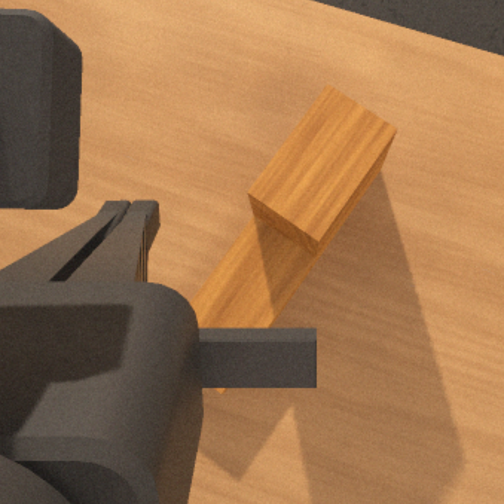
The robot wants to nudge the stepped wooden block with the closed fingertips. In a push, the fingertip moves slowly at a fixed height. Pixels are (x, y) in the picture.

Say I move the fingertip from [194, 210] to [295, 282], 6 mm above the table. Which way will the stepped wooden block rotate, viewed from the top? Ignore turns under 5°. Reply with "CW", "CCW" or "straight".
CCW
